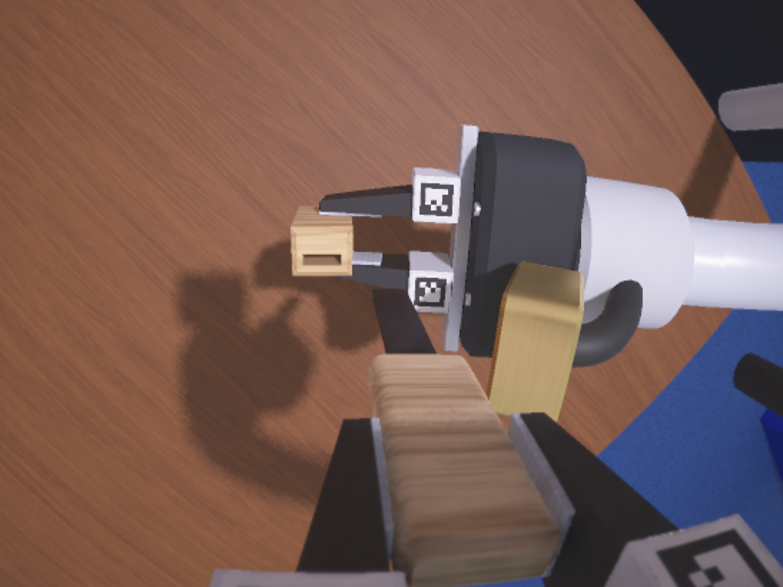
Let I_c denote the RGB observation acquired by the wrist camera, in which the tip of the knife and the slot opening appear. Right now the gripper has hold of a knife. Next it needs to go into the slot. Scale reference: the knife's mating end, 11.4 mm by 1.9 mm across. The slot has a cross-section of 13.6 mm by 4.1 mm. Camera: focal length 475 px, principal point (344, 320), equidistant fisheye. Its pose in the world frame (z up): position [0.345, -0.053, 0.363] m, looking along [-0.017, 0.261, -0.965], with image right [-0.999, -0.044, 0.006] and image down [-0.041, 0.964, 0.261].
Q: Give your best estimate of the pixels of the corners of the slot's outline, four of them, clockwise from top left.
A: (302, 254), (341, 254), (341, 265), (302, 265)

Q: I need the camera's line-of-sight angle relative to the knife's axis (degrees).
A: 18 deg

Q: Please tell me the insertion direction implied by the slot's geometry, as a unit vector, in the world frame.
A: [0.01, -0.17, -0.99]

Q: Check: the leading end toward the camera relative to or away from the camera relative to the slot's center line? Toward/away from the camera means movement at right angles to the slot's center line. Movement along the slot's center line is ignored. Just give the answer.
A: away

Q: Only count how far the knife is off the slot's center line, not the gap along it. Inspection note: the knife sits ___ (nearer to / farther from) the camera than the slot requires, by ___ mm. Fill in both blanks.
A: Farther from, 9 mm

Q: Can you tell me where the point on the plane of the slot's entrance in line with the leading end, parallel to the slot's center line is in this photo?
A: (385, 278)

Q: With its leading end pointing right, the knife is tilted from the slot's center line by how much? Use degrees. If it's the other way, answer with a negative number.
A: -1

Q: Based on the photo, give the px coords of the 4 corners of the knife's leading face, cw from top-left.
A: (372, 288), (403, 288), (403, 291), (372, 290)

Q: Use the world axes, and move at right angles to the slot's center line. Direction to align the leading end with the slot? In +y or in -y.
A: -y

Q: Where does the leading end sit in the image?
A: (388, 289)

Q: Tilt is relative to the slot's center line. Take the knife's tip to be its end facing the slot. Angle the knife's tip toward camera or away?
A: toward

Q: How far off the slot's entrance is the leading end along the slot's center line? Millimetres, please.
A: 11 mm

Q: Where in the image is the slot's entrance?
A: (321, 259)

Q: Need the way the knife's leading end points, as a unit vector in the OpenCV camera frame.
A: [-0.02, -0.35, 0.94]

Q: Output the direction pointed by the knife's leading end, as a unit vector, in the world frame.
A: [0.02, -0.09, -1.00]

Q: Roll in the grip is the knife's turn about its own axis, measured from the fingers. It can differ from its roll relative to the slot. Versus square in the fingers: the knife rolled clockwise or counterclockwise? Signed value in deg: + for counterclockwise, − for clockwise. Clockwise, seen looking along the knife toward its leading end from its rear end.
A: -1
